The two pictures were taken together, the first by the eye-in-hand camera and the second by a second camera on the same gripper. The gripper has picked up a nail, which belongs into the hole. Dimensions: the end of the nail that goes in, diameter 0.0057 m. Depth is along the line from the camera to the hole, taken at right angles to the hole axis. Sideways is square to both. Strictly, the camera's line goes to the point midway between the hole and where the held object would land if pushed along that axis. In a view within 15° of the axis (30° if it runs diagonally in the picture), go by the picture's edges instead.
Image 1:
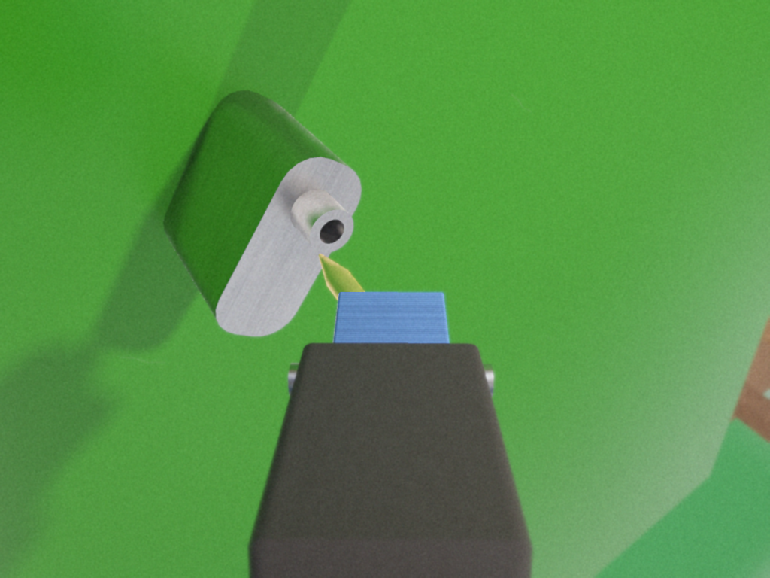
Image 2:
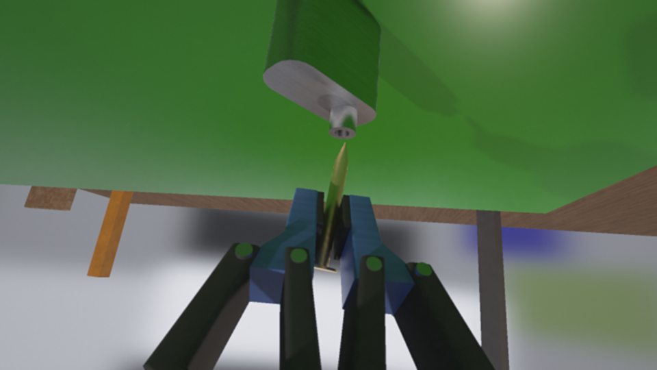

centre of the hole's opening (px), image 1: [332, 231]
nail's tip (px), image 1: [319, 255]
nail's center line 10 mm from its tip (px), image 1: [341, 283]
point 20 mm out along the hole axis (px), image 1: [375, 277]
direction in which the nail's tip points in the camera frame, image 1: [-0.53, -0.64, 0.56]
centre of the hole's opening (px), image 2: [342, 133]
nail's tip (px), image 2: [345, 142]
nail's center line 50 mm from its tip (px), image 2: [320, 267]
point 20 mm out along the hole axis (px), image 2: [338, 177]
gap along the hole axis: 0.0074 m
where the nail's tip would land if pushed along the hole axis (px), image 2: [347, 126]
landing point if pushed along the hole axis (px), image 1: [305, 238]
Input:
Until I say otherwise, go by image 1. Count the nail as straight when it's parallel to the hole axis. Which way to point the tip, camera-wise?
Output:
Away from the camera.
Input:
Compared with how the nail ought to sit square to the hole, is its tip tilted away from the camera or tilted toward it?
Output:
Toward it
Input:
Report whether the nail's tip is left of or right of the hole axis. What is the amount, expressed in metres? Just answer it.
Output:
left, 0.0057 m
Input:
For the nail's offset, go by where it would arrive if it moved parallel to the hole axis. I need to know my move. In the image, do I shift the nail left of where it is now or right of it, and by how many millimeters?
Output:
Right of it, 5.7 mm
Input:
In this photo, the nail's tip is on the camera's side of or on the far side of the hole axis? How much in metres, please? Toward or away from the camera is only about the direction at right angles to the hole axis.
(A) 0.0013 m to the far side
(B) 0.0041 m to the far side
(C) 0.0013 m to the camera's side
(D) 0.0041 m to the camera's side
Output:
D
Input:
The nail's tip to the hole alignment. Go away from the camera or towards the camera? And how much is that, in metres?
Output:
away, 0.0041 m
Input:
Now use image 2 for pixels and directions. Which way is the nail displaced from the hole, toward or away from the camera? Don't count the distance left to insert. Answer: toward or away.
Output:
toward
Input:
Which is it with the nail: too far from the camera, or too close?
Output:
Too close to the camera, 6.7 mm.
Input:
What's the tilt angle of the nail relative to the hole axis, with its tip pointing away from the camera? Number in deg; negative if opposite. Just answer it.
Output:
1
